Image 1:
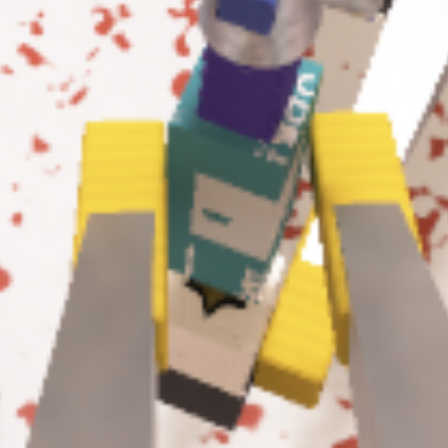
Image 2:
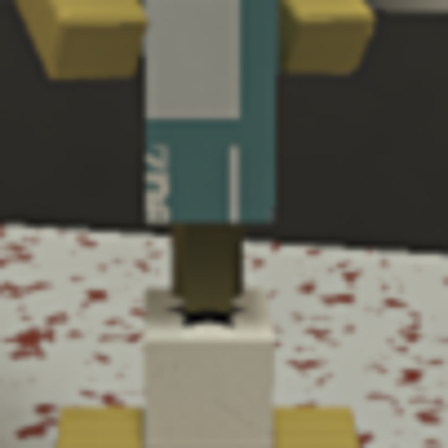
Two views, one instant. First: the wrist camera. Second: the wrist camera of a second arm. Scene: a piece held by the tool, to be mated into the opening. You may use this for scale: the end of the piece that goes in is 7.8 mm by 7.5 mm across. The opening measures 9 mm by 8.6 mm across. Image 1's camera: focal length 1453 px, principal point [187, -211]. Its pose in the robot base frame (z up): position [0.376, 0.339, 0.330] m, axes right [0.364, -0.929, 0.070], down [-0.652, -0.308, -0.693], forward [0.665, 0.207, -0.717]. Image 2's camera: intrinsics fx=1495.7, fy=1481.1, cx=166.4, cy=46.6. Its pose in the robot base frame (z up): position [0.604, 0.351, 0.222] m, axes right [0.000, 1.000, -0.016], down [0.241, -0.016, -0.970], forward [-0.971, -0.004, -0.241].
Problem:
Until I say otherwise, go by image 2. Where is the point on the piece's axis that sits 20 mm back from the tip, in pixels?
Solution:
[208, 119]
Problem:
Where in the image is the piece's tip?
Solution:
[207, 300]
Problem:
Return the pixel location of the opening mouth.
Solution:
[207, 313]
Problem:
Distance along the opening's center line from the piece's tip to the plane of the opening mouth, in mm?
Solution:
1.5 mm
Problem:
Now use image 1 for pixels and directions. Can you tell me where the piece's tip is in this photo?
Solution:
[219, 280]
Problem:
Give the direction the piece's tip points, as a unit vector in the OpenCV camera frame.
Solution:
[-0.06, 0.70, 0.72]
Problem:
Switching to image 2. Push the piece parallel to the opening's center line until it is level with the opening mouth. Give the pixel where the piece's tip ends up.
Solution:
[207, 313]
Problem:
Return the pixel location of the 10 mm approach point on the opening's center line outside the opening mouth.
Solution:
[207, 224]
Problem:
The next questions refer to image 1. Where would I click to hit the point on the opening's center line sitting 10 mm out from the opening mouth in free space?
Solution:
[224, 247]
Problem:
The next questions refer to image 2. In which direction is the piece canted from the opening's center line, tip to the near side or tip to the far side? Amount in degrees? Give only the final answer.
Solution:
0°
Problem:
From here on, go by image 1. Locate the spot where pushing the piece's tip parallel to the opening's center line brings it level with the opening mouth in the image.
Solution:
[218, 285]
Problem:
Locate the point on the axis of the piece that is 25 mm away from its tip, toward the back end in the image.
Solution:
[235, 177]
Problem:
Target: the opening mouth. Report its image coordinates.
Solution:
[218, 286]
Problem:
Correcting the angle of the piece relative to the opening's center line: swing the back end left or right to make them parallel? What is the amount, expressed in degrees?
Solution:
0°
